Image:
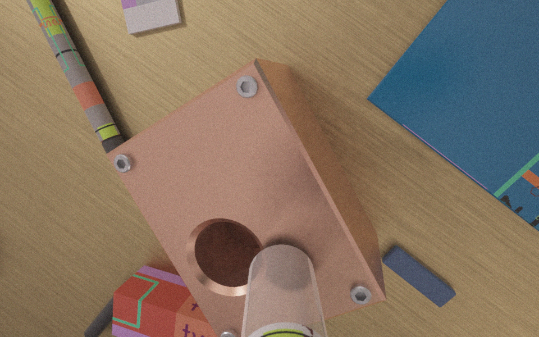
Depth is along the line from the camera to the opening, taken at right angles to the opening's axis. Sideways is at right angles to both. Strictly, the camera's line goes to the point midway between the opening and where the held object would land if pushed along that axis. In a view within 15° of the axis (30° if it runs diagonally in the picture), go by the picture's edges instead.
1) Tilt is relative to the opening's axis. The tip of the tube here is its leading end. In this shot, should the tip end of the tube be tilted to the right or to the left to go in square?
It should be tilted to the right.
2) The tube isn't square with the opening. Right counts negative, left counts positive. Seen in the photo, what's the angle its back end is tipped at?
-12°
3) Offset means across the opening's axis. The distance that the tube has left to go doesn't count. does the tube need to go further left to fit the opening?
yes
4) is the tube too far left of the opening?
no
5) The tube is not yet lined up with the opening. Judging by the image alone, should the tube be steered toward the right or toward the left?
Toward the left
